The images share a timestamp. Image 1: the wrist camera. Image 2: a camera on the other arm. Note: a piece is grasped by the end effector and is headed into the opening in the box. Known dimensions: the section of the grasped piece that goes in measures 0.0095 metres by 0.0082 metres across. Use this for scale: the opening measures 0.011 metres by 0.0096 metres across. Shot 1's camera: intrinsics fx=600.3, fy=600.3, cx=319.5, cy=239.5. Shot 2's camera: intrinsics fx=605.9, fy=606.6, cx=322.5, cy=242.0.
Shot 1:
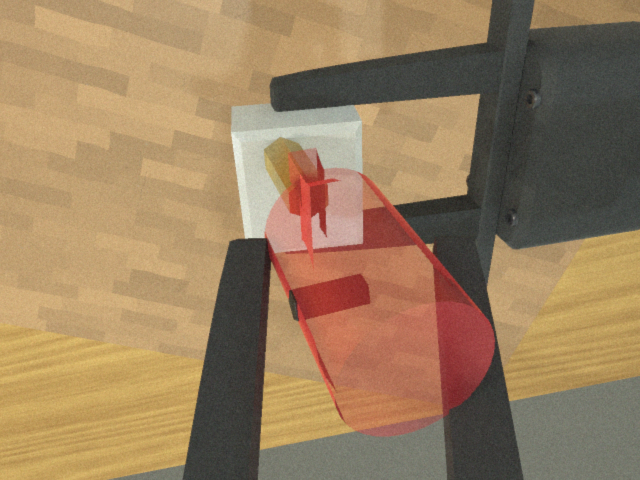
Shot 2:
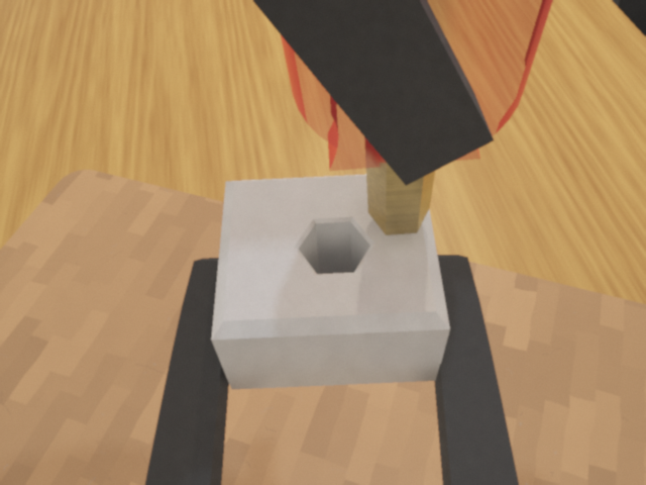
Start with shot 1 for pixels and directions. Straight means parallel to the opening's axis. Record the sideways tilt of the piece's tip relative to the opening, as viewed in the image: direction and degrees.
Left, 11°

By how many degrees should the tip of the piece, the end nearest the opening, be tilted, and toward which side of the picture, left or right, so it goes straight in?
11° to the right

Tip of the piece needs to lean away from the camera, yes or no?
Yes

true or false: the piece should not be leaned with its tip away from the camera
false

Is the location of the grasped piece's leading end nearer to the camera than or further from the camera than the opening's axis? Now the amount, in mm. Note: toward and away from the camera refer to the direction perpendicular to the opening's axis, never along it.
10.7 mm nearer

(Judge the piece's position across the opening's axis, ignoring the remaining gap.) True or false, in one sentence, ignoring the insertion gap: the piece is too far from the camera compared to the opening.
False, it is not too far from the camera.
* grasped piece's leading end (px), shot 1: x=281, y=154
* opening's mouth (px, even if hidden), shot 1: x=305, y=190
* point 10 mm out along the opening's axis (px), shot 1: x=310, y=210
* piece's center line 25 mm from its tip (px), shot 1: x=315, y=209
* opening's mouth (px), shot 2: x=334, y=245
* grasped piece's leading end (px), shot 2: x=398, y=211
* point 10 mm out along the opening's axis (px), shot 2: x=332, y=202
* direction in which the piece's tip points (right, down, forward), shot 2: [0.09, 0.43, 0.90]
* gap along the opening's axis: 1.0 mm
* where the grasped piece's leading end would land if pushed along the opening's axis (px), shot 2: x=398, y=215
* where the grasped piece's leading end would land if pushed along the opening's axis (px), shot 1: x=281, y=153

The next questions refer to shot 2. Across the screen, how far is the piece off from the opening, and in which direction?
9.7 mm to the right

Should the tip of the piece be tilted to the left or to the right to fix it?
The tip should be tilted to the left.

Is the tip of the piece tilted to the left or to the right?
The tip is tilted to the right.
